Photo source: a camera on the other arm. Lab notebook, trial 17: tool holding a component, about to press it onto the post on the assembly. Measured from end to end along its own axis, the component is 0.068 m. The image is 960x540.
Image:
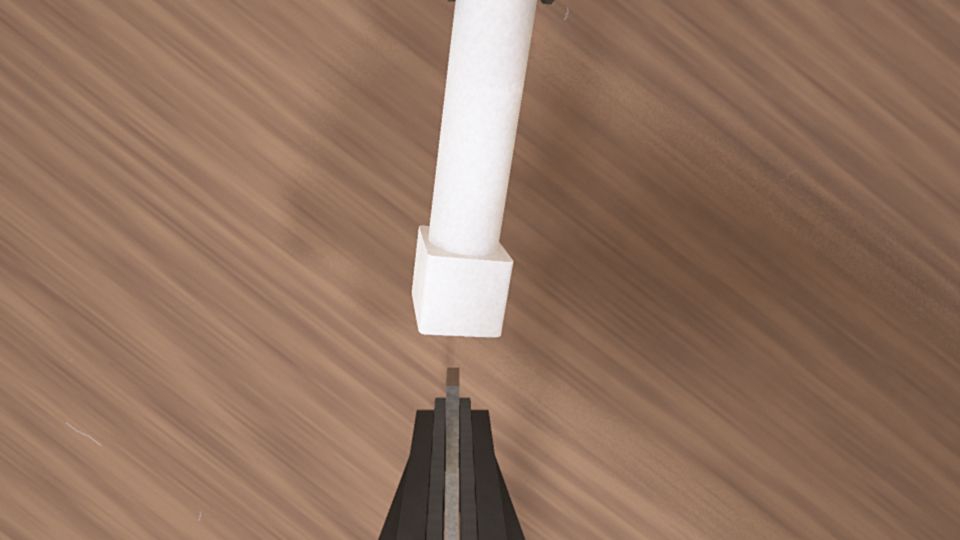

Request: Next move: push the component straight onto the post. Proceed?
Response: Not yet. Swing the component's tail end 7° left, pivoting on its leading end. Roll it 9° clockwise, as seen from its tail end. Then push it straight on.
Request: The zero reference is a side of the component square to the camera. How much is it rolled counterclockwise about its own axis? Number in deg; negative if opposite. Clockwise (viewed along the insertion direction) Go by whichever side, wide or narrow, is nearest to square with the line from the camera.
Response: 11
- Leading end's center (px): (453, 314)
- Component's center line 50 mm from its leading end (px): (494, 13)
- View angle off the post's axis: 61°
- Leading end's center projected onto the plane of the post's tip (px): (452, 376)
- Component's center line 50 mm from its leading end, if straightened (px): (455, 10)
